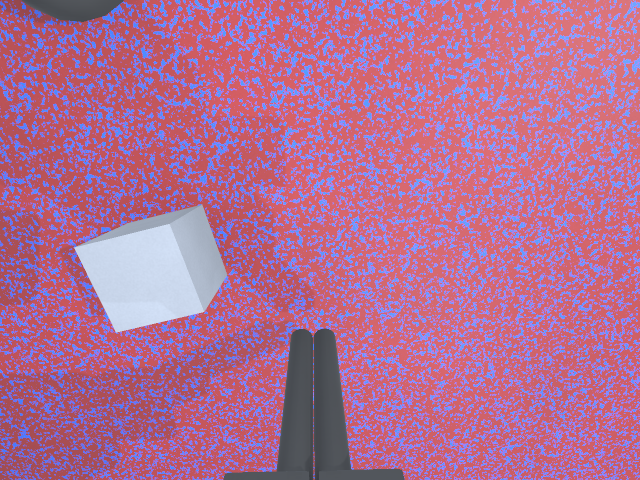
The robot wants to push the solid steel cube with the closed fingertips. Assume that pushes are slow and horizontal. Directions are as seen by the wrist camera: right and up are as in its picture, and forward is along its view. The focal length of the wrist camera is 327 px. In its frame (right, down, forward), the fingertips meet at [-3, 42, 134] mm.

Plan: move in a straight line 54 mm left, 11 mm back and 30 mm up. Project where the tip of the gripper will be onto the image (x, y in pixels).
[170, 271]

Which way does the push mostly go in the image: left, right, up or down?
left

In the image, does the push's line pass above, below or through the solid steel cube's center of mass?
Through it

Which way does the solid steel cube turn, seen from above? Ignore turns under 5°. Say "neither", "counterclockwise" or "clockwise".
neither
